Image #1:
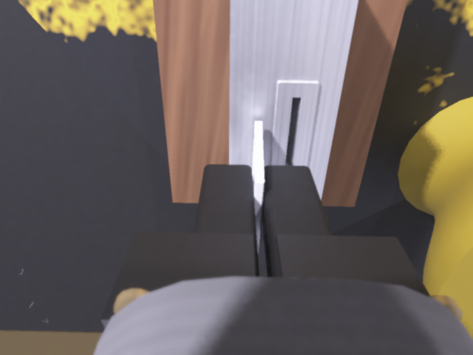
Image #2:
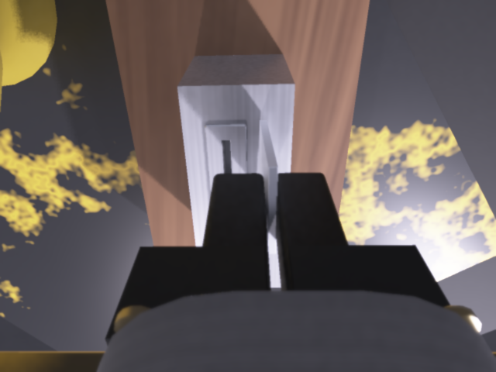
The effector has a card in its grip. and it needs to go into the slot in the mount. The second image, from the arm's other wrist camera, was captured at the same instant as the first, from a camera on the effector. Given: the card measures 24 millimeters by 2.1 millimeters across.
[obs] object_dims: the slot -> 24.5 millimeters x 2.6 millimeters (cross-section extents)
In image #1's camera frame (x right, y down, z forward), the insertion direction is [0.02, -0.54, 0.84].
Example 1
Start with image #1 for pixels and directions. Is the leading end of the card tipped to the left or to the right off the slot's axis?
Right
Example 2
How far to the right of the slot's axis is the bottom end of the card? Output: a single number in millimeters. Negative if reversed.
-12.4
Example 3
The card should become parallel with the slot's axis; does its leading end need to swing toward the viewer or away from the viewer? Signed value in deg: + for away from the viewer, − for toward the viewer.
+2
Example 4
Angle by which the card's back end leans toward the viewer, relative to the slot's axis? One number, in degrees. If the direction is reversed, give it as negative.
-2
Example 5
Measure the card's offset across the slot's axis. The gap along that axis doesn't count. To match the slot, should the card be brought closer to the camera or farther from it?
Closer
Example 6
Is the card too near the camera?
No
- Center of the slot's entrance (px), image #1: (292, 135)
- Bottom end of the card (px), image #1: (256, 154)
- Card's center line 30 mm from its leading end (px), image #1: (256, 215)
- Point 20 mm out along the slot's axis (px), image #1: (302, 167)
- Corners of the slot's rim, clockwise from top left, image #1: (292, 97), (301, 98), (292, 168), (284, 168)
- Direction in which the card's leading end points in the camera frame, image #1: [0.06, -0.58, 0.81]
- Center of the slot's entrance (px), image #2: (227, 175)
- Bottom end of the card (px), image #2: (262, 157)
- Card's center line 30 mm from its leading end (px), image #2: (271, 209)
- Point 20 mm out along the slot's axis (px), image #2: (224, 211)
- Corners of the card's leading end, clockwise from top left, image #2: (259, 120), (266, 119), (265, 191), (259, 191)
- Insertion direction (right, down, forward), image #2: [0.01, -0.52, 0.85]
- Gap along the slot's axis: 0.7 mm
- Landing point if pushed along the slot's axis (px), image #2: (262, 156)
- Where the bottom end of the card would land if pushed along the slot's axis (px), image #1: (256, 153)
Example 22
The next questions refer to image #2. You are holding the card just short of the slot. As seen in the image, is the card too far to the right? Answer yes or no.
Yes
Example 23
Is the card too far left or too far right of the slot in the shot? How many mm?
Right, 11.0 mm
